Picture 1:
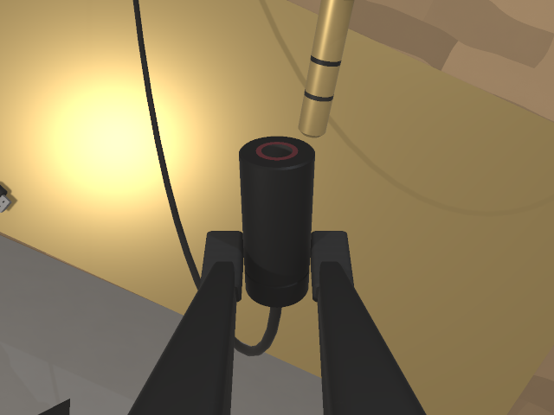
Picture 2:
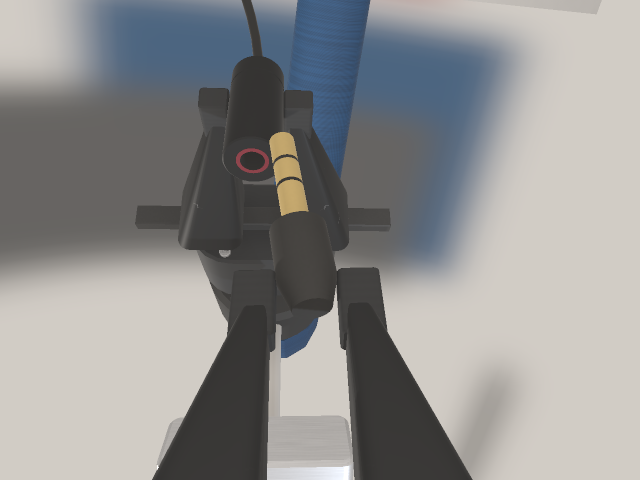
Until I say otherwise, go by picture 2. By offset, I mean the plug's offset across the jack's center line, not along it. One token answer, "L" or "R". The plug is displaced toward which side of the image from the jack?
R

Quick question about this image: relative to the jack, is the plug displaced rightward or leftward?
It's displaced rightward.

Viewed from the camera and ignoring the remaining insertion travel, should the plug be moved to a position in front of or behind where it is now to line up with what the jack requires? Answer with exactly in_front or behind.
behind

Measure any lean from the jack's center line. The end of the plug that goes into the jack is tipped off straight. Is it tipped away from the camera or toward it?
toward

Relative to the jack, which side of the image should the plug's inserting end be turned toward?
Right

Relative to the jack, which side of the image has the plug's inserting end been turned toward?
Left

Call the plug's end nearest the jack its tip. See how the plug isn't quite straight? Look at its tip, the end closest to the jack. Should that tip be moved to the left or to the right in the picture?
Right
